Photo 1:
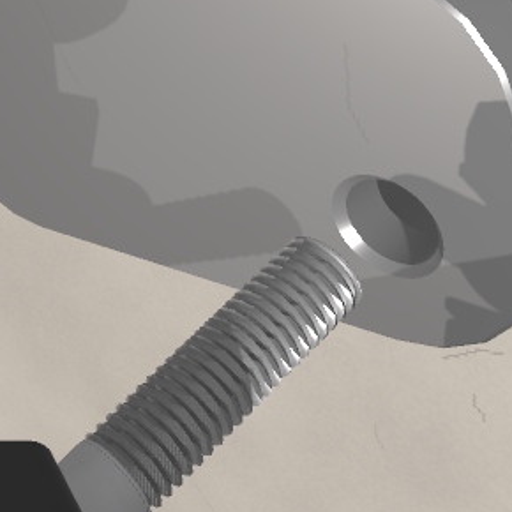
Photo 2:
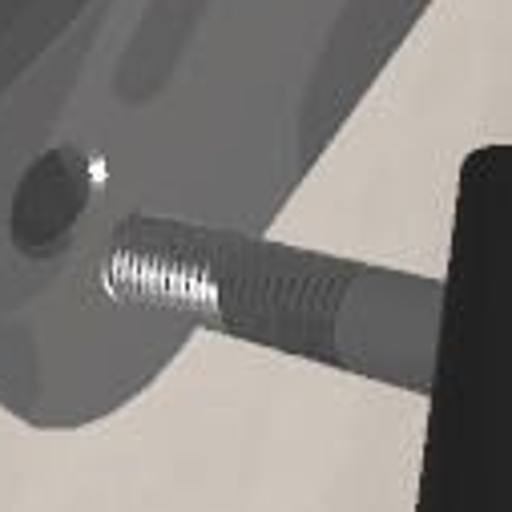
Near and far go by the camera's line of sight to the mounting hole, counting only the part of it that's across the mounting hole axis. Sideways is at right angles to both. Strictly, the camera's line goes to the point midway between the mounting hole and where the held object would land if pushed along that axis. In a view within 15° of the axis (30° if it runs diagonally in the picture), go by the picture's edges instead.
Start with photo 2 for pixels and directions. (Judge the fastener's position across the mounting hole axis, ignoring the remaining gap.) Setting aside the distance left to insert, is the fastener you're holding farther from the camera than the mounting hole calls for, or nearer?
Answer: Farther
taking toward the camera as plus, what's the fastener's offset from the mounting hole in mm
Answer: -1.4 mm
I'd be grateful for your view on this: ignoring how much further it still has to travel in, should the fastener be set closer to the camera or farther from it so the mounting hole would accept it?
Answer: closer
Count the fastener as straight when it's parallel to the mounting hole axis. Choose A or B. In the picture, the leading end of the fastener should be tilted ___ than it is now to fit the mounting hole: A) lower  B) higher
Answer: B
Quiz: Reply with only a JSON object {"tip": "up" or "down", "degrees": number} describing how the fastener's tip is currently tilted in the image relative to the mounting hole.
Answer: {"tip": "down", "degrees": 9}
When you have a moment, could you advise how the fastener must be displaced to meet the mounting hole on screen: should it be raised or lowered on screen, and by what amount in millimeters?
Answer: Raised, 1.0 mm
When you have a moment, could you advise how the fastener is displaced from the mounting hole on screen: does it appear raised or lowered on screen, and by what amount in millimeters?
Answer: Lowered, 1.0 mm
